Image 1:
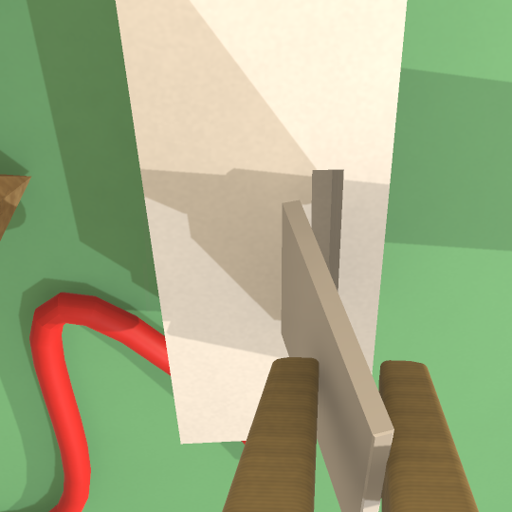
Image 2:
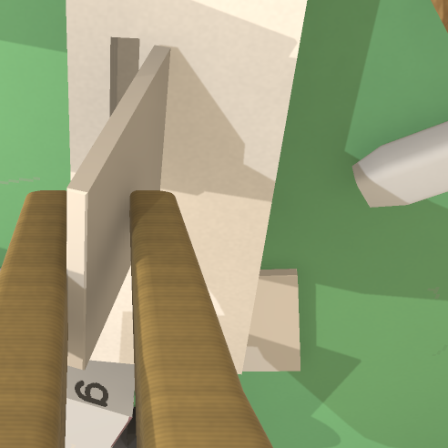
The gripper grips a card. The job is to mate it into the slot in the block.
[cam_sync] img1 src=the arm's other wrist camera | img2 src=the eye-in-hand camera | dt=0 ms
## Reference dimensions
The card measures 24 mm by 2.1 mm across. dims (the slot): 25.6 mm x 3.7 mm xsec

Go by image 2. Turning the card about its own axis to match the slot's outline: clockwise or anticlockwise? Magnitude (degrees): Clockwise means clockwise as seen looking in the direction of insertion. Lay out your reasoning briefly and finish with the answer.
Across its leading end, its midline runs from (149, 124) to (165, 127)
Matched to the slot, that would run from (149, 124) to (165, 127)
So it's rolled about 0°
Answer: 0°
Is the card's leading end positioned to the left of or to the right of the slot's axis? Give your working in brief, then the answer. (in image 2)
Leading end at (157, 126), slot at (123, 117)
Gap along the axis ≈ 2.4 mm
Pushed straight in, it lands at (158, 115)
Its miss has a component of 34.5 px to the right
Scale that way ≈ 7.37 px/mm
Offset = 34.5 / 7.37 = 4.7 mm
Answer: Right
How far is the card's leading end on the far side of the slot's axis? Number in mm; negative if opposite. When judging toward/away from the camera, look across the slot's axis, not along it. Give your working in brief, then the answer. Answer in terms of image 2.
Image 2: leading end at (157, 126), slot at (123, 117)
Image 1: leading end at (289, 270), slot at (325, 252)
Let g be the gap along the axis, d the offset away from image 2's camera, and s the offset to the right in image 2
s ≈ 4.7 mm
In image 2 it looks 0.6 mm out along the axis: 0.61 g + 0.79 d - 0.03 s = 0.6
In image 1 it looks 1.7 mm out along the axis: 0.66 g - 0.75 d - 0.12 s = 1.7
Solving: g = 2.4 mm, d = -0.9 mm
Answer: -0.9
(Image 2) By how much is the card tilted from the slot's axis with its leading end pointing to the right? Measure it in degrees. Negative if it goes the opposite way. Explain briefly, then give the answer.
Leading end at (157, 126)
30 mm back along its center line: (82, 273)
If it were straight, that would be at (144, 305)
The difference has a component of 65.2 px to the left
At about 9.74 px/mm, that's 65.2 / 9.74 = 6.7 mm
Its tail end leans asin(6.7 / 30) = 13° that way, so its leading end points to the right
Answer: +13
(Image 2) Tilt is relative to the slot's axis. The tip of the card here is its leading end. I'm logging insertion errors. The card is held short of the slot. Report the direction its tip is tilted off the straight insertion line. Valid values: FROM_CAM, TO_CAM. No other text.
FROM_CAM
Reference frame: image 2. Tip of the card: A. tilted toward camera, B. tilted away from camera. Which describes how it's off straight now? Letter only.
B
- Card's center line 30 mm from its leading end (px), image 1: (366, 480)
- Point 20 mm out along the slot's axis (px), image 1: (339, 371)
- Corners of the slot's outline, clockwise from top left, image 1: (312, 170), (343, 169), (336, 323), (309, 324)
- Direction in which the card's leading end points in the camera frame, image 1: [-0.29, -0.71, 0.64]
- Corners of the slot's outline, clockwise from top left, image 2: (110, 37), (139, 38), (134, 188), (108, 186)
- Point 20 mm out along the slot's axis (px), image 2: (110, 221)
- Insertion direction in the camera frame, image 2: [0.12, -0.59, 0.80]
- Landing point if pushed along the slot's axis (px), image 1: (288, 258)
